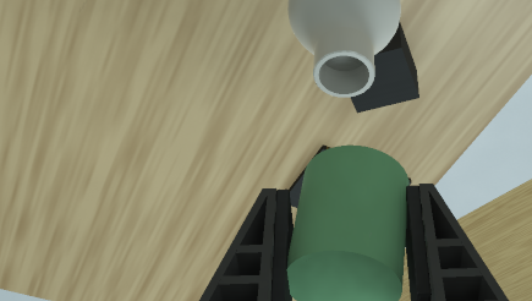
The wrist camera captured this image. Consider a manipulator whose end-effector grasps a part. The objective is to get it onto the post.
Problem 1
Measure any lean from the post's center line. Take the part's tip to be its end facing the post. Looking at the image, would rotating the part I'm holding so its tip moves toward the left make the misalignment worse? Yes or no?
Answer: No
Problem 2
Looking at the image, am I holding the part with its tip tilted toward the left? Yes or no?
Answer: No
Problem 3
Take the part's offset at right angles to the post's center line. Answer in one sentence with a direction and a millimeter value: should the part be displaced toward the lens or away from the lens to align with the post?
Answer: It should be displaced 4.3 mm away from the lens.
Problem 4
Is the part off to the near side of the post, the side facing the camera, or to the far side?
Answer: near
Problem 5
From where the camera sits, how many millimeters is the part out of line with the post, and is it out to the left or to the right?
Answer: 2.7 mm, to the right
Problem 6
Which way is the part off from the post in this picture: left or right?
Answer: right
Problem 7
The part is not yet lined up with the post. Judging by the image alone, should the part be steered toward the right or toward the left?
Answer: Toward the left
